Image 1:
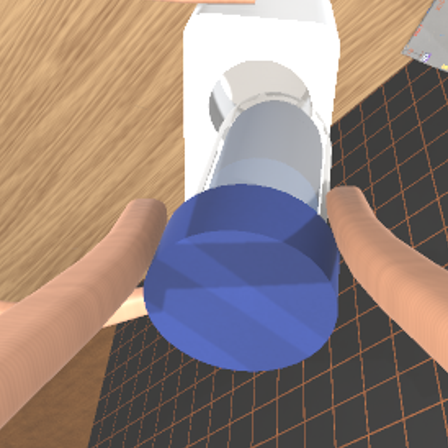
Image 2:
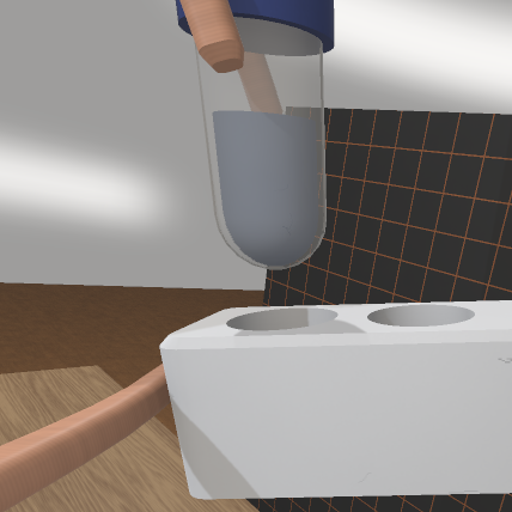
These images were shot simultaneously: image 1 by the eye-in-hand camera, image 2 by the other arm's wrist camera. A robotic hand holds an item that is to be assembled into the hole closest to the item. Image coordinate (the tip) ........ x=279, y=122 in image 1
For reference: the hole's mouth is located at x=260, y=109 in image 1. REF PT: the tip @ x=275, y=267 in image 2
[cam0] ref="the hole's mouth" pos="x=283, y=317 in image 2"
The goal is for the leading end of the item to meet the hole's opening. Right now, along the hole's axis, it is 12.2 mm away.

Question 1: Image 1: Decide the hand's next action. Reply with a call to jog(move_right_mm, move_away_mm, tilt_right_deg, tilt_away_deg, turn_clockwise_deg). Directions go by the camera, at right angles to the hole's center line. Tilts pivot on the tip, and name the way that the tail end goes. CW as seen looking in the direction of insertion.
jog(-5.1, 2.2, 5, -5, 0)

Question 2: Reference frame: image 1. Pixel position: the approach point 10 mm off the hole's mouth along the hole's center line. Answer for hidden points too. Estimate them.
x=259, y=125

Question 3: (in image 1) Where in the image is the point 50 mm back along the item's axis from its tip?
x=251, y=256

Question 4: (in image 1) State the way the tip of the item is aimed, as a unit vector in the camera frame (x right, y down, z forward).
[0.06, -0.56, 0.83]

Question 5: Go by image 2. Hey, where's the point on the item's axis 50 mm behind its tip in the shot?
x=260, y=38

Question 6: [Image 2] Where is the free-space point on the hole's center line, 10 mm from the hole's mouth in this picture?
x=279, y=278

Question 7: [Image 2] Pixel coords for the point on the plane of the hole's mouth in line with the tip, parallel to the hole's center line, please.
x=281, y=314

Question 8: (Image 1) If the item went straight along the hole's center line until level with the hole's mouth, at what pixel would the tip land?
x=280, y=103

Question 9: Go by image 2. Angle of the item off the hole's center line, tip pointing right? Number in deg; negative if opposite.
-3

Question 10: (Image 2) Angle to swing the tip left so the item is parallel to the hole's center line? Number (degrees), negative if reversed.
-3
